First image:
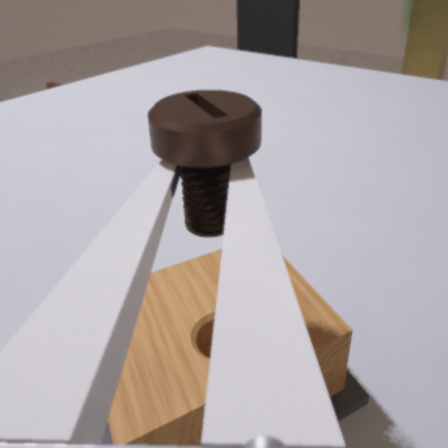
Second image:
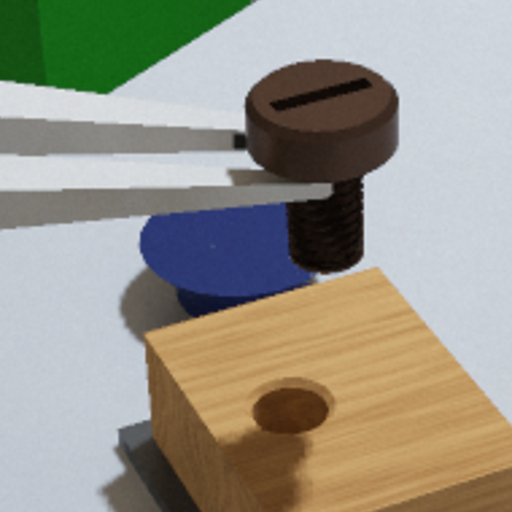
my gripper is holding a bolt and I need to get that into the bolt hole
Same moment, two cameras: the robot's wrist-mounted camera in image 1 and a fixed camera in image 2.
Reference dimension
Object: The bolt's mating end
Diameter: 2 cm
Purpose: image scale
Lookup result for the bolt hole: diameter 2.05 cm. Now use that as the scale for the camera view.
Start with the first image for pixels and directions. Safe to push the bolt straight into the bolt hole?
No. Shift the bolt 2.3 mm to the right and 11.1 mm nearer to the camera. Then guide it straight in.
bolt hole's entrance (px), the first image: [220, 334]
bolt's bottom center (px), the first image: [210, 223]
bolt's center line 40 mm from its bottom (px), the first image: [205, 125]
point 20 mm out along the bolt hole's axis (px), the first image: [219, 297]
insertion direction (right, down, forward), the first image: [0.01, 0.90, 0.43]
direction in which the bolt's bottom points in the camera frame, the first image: [0.01, 0.90, 0.43]
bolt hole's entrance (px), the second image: [289, 405]
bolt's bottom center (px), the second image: [326, 253]
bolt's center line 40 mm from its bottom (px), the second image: [322, 120]
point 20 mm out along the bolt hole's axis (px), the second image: [287, 345]
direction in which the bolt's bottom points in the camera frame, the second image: [0.04, 0.81, 0.58]
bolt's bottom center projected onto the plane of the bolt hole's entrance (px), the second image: [331, 398]
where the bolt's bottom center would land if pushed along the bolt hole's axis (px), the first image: [214, 313]
